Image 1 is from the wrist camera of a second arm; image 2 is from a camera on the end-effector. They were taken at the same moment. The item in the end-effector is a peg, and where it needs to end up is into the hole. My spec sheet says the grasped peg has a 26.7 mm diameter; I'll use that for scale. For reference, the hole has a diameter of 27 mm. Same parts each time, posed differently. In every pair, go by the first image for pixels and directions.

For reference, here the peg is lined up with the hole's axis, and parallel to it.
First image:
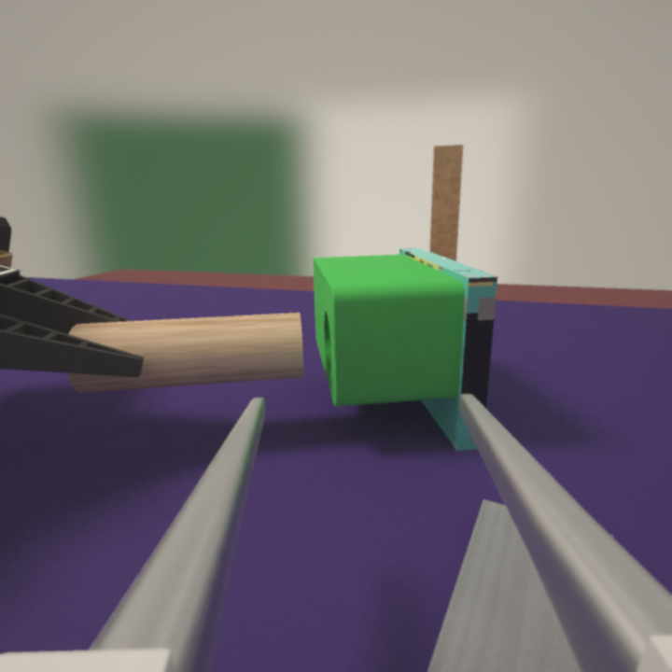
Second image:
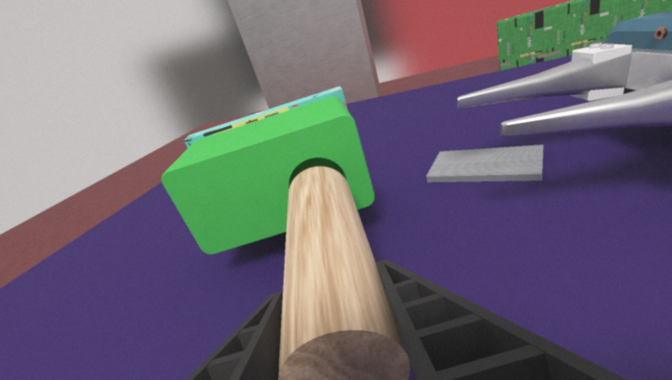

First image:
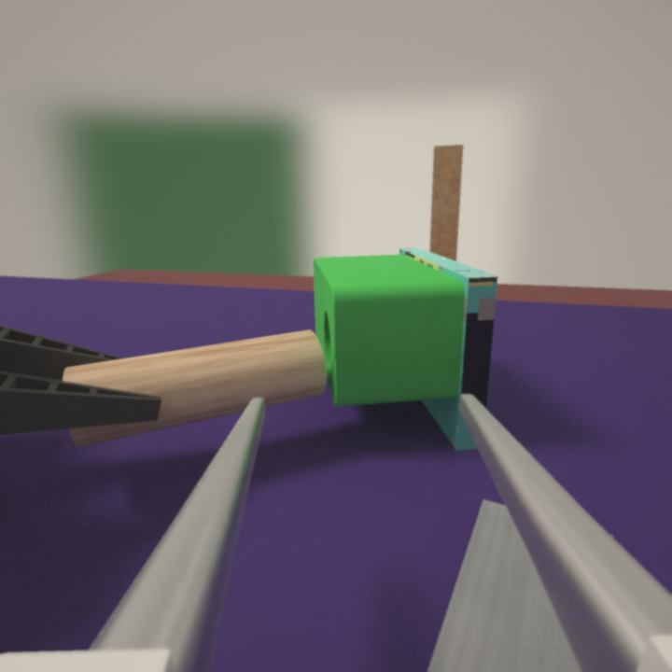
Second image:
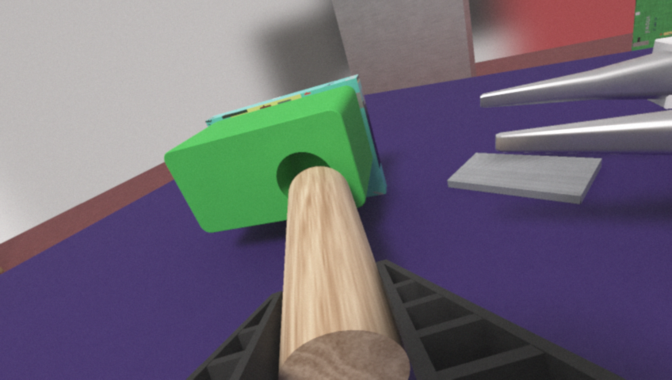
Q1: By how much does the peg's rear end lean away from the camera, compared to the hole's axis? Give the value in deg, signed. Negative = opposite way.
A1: -15

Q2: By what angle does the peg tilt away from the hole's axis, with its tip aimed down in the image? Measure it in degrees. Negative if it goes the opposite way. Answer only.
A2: -6

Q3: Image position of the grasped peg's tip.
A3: (313, 362)

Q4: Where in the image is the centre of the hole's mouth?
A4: (327, 343)

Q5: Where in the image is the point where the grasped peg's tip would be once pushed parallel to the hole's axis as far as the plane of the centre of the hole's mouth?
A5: (329, 361)

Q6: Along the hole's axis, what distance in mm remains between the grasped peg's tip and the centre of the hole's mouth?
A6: 6.4 mm

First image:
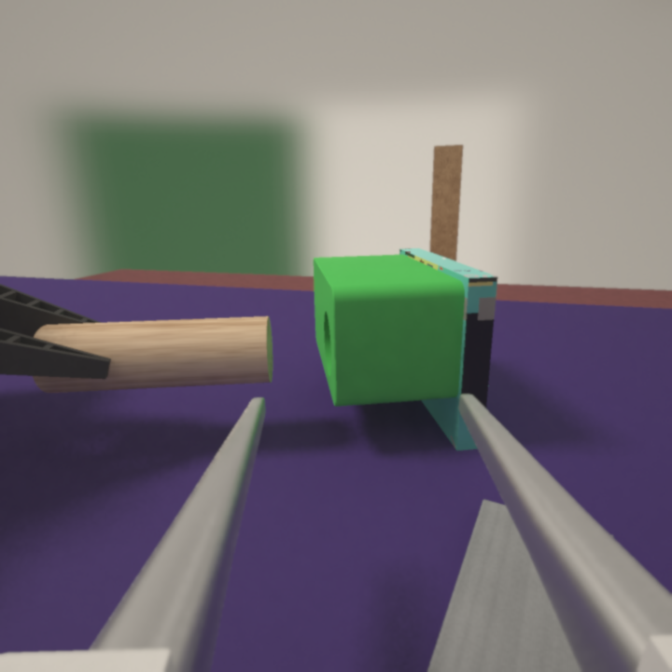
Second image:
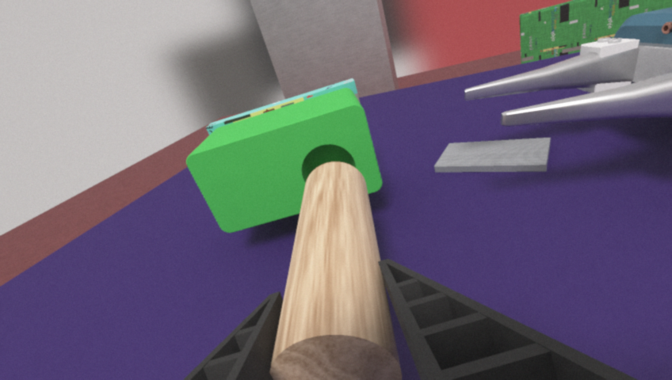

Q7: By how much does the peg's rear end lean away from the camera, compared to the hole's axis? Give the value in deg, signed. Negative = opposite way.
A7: 3

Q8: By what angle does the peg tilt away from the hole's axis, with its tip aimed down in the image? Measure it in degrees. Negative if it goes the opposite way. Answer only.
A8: 1

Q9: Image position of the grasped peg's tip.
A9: (269, 349)

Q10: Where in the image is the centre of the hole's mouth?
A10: (327, 343)

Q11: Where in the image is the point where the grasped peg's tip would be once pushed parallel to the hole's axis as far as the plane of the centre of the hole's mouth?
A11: (328, 345)

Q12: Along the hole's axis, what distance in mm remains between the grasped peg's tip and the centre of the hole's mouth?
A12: 23.6 mm

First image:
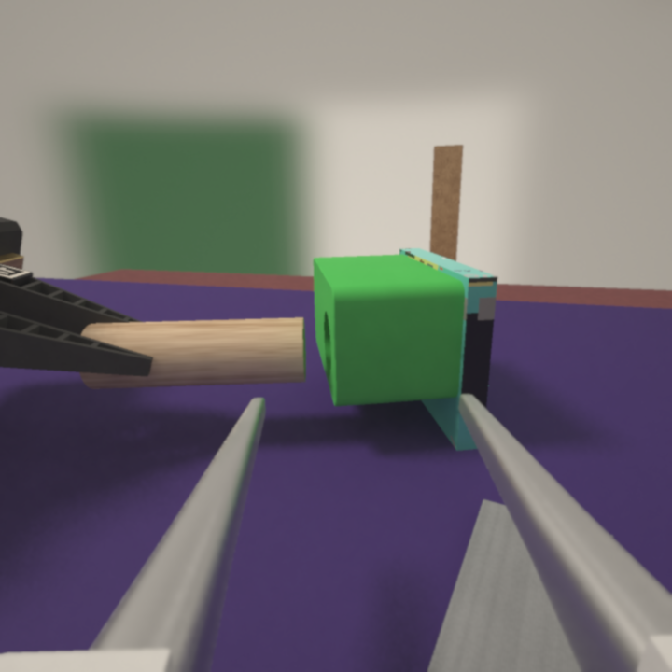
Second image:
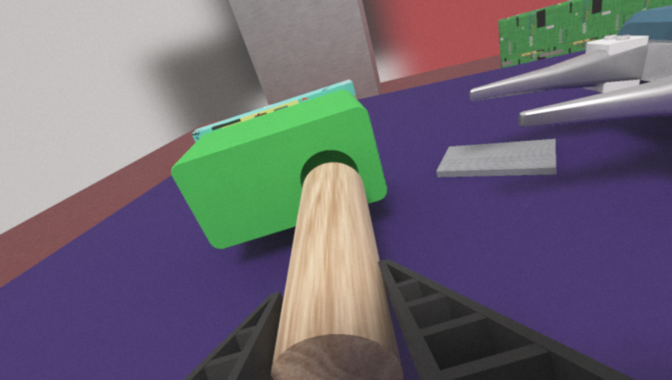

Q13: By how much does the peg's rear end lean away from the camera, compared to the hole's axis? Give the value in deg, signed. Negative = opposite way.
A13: 5

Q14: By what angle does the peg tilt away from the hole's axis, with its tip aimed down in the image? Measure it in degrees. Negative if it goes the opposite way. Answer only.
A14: 2

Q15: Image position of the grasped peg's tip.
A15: (304, 349)

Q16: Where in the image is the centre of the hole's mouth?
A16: (327, 343)

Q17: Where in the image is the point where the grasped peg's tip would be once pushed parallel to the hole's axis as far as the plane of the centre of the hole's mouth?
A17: (327, 348)

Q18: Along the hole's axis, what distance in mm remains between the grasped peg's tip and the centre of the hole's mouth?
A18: 9.6 mm

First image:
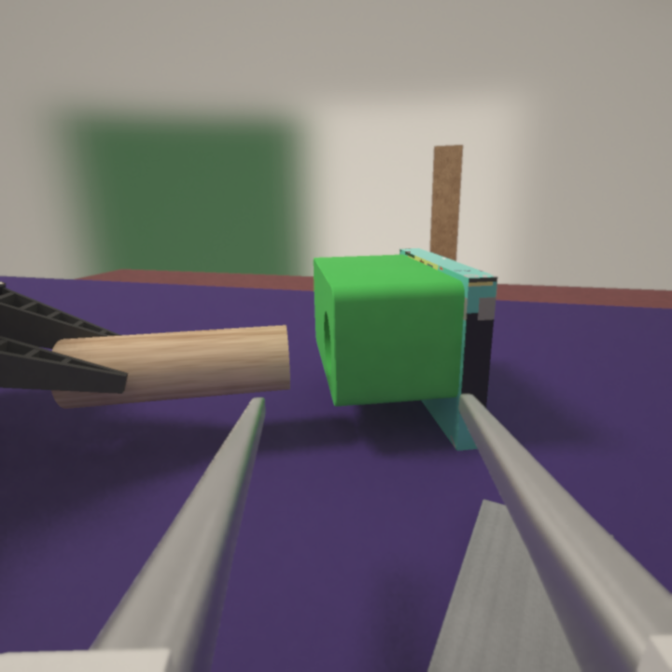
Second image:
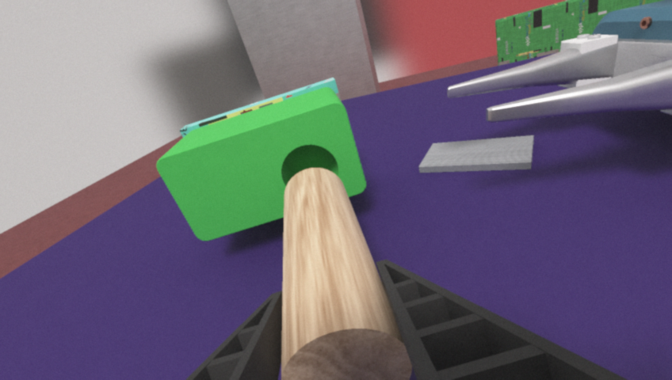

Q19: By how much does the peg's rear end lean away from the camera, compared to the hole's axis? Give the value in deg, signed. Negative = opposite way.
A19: -2

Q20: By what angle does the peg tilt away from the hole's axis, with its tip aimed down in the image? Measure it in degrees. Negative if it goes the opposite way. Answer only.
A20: -1

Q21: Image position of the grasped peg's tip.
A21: (287, 357)

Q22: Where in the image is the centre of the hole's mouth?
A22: (327, 343)

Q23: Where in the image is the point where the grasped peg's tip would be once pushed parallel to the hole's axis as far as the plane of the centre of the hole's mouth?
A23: (327, 354)

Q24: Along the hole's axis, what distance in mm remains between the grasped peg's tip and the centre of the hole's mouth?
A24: 16.6 mm

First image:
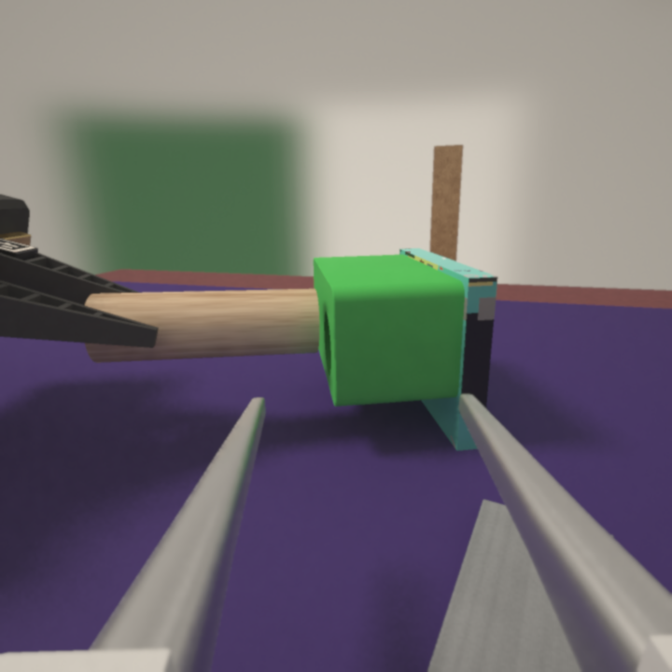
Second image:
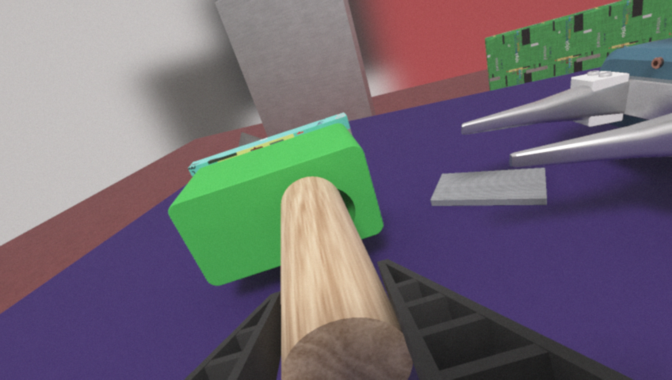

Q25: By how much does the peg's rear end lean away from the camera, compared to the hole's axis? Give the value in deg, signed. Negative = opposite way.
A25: -2

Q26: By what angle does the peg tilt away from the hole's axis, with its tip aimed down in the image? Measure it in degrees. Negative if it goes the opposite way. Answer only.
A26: 1

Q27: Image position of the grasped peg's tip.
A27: (315, 321)

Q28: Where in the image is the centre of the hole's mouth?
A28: (327, 343)

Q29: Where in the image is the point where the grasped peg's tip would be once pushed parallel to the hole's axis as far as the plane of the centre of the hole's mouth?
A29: (325, 320)

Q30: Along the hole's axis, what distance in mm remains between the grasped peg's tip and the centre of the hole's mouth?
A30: 4.2 mm
